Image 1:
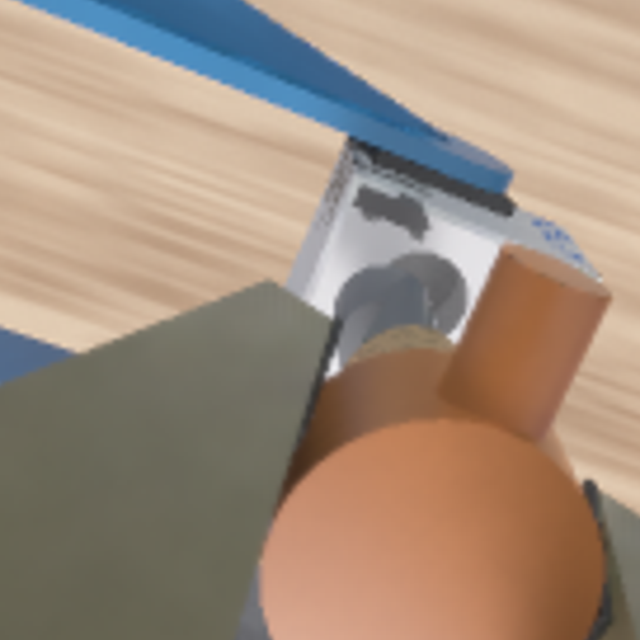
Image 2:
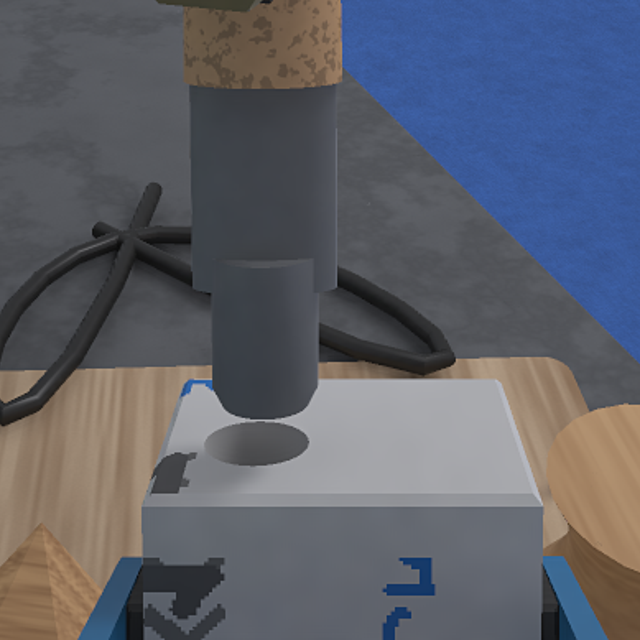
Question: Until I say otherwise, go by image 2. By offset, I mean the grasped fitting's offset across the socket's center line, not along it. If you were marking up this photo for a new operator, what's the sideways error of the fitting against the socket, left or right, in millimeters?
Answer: Right, 1 mm
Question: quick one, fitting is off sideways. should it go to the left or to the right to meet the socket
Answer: to the left
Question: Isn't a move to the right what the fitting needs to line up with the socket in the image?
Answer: No
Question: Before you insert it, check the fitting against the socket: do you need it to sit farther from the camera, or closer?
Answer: Farther
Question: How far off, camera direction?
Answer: 4 mm too close to the camera.
